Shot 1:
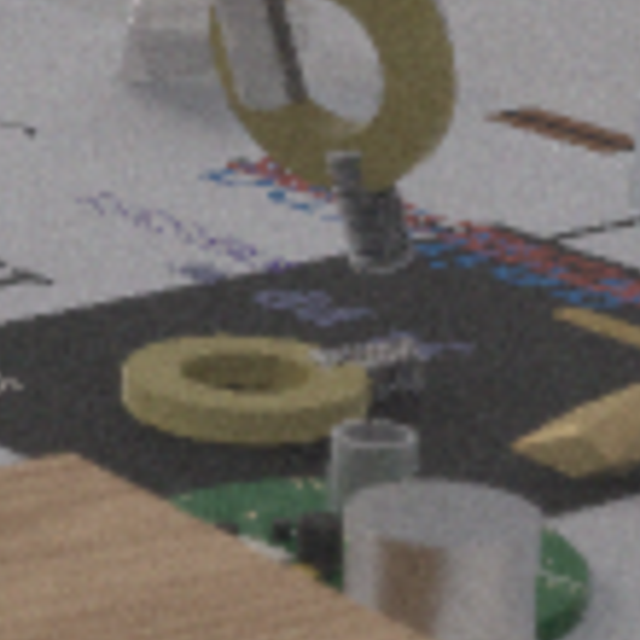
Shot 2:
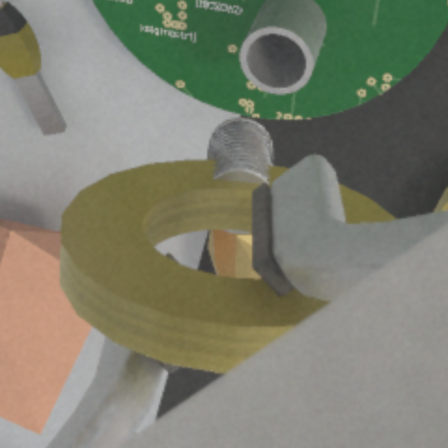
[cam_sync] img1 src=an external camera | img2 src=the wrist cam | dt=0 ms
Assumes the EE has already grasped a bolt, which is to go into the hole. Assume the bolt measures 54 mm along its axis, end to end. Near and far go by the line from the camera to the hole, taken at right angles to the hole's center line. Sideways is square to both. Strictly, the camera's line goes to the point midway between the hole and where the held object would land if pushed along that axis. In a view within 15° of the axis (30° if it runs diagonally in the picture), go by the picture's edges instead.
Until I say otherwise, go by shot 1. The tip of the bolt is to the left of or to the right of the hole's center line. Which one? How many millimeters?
0.2 mm left
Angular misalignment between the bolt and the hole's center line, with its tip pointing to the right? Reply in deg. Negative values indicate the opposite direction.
17.2
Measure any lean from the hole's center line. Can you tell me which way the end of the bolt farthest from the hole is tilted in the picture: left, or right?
Left
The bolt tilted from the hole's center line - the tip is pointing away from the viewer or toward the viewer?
Away
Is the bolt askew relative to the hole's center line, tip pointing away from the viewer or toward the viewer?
Away
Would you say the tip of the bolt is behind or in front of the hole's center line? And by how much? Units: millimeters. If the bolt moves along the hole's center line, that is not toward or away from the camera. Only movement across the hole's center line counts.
0.1 mm in front
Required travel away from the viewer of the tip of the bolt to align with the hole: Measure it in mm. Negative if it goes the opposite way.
0.1
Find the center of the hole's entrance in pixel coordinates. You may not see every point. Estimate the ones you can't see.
(374, 434)
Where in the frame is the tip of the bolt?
(384, 262)
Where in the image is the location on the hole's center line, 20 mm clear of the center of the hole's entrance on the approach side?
(382, 309)
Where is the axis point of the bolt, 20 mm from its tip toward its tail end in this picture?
(353, 139)
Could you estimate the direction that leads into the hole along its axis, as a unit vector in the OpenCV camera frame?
[-0.05, 0.94, 0.32]
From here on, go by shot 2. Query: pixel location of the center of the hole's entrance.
(276, 61)
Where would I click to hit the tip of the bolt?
(240, 147)
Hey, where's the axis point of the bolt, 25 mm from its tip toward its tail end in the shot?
(238, 220)
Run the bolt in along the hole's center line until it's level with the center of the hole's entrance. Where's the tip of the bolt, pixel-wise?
(276, 60)
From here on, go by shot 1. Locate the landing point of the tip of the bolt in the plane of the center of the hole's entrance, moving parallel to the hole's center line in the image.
(373, 434)
